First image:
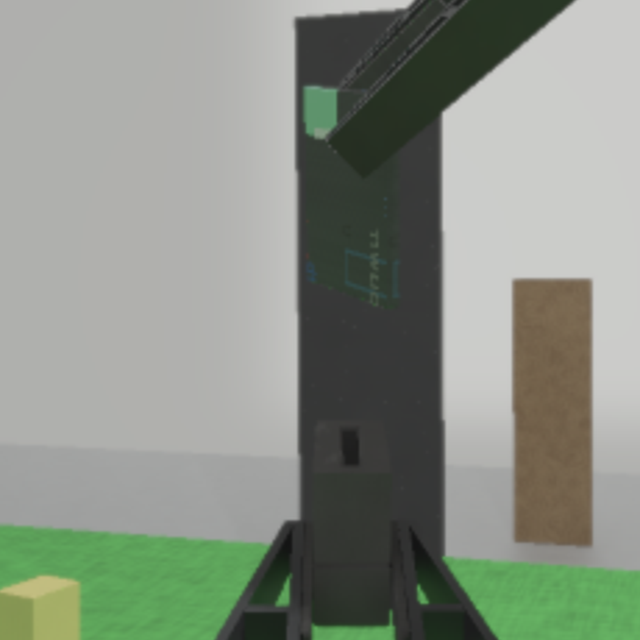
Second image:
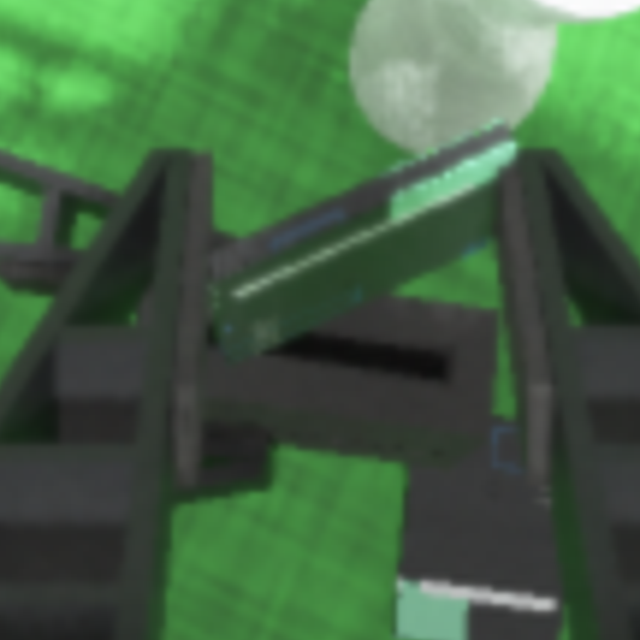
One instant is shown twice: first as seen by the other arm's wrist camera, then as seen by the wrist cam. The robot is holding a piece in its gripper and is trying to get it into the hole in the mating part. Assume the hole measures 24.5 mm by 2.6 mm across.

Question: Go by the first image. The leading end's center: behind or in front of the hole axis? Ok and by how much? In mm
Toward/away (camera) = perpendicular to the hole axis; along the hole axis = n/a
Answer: Behind, 0.1 mm
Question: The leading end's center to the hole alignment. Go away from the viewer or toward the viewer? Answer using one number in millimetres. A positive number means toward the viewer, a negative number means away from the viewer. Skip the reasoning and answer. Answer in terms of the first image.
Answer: +0.1
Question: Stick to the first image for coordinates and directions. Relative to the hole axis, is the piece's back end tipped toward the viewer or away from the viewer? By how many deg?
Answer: Toward, 7 deg
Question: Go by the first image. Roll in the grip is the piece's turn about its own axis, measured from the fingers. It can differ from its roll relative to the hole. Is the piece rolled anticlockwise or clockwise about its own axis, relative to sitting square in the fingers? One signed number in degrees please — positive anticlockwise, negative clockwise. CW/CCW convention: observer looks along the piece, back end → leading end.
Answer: +24
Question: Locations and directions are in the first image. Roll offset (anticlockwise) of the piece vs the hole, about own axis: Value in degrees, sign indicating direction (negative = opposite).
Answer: +31
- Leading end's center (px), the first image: x=350, y=293
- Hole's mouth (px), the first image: x=350, y=444
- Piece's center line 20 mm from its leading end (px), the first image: x=350, y=168
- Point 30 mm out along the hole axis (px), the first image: x=350, y=259
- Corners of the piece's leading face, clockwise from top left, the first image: x=307, y=279, x=318, y=278, x=398, y=307, x=387, y=309
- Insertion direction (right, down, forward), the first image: [0.00, 0.99, 0.10]
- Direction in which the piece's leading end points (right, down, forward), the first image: [0.01, 0.98, 0.22]
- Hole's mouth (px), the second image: x=319, y=346
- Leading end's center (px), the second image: x=354, y=294
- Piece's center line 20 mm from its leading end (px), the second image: x=358, y=237
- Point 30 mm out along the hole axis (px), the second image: x=362, y=281
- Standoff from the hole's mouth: 24.6 mm
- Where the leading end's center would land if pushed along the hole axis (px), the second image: x=319, y=346
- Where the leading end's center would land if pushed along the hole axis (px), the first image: x=350, y=444
